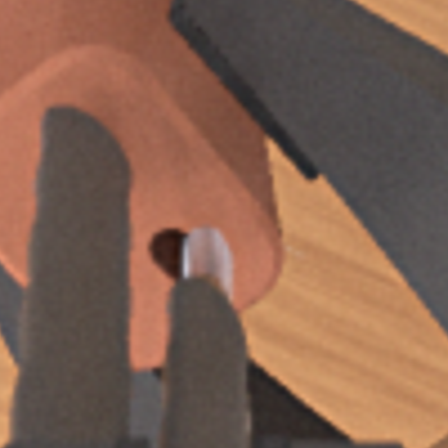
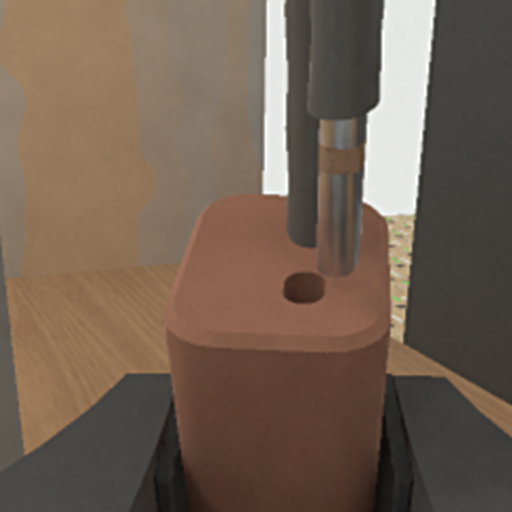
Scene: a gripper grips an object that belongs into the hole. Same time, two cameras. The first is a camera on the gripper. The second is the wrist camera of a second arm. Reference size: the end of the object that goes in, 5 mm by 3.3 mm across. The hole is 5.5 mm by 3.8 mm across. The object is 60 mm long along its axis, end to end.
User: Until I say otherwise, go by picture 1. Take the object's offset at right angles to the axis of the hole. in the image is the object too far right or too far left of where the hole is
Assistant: too far right

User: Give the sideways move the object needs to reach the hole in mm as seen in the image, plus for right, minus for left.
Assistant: -2.6 mm

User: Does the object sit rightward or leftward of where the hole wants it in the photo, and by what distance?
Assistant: Rightward, 2.6 mm

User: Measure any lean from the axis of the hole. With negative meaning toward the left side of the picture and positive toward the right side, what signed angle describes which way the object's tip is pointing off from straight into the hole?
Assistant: +2°

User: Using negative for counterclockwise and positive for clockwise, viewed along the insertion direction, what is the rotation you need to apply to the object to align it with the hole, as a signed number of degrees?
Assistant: -14°

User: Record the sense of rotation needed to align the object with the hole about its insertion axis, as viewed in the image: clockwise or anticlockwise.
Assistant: anticlockwise

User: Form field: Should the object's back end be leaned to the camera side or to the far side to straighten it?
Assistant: The back end should be leaned 4° to the far side.

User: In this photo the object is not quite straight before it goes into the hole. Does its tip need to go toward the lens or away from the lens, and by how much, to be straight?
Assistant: Toward the lens, 4°

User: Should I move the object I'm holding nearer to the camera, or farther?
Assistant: I should move it farther.

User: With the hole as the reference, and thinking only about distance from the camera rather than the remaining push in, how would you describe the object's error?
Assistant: Closer to the camera than the target

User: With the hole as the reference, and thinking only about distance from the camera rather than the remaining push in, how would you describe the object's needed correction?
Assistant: Further from the camera
